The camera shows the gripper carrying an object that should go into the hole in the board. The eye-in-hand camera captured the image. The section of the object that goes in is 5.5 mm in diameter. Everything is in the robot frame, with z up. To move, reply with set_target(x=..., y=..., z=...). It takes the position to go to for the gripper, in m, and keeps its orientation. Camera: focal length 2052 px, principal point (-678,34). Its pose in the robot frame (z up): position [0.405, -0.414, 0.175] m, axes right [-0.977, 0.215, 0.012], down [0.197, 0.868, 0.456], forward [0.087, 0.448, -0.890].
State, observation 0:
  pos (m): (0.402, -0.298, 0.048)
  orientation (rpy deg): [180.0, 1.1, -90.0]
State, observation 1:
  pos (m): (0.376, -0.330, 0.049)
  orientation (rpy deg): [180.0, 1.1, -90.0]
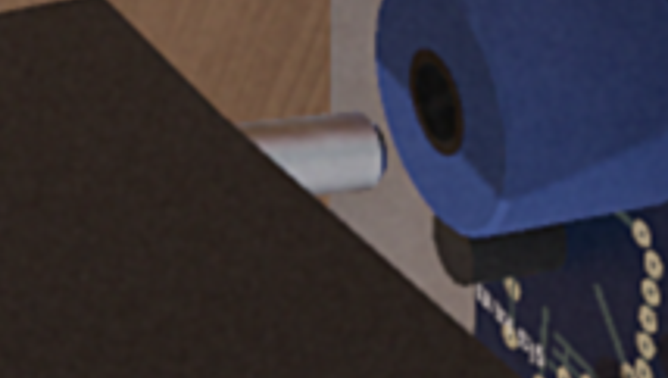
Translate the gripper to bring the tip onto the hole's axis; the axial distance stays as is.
set_target(x=0.376, y=-0.331, z=0.047)
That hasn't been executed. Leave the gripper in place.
set_target(x=0.376, y=-0.330, z=0.049)
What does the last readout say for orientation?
[180.0, 1.1, -90.0]
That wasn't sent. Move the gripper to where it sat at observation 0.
set_target(x=0.402, y=-0.298, z=0.048)
